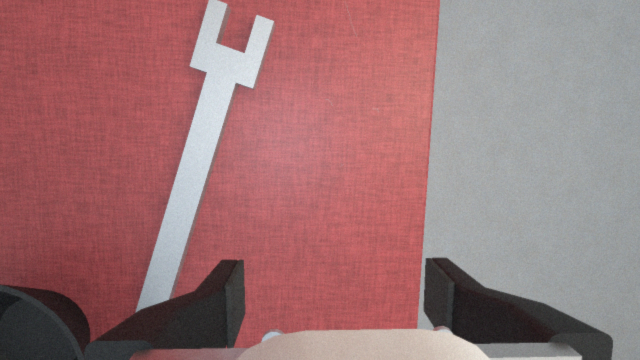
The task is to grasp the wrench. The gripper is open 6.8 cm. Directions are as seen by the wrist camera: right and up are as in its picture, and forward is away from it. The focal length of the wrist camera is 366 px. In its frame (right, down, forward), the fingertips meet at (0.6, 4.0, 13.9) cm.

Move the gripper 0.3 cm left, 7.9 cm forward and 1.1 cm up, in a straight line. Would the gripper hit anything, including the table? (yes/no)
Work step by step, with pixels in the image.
Path of the gripper's tip: (335, 285) to (325, 229)
Height above the table: 11.4 cm to 3.4 cm
Nothing is in the way.
Answer: no

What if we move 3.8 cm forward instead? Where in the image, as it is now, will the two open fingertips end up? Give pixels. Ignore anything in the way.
(261, 263) and (401, 262)

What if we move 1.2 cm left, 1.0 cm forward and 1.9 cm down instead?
(220, 326) and (388, 323)

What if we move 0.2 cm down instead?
(244, 292) and (424, 290)

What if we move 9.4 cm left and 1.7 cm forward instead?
(31, 274) and (193, 273)
